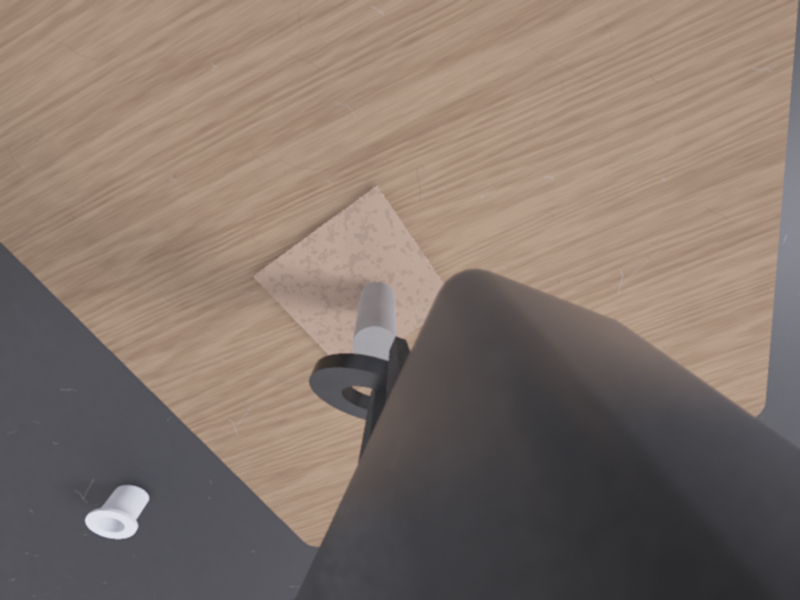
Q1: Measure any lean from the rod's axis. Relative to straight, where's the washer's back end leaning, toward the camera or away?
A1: It's leaning away from the camera.
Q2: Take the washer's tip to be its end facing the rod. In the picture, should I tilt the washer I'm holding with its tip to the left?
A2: Yes
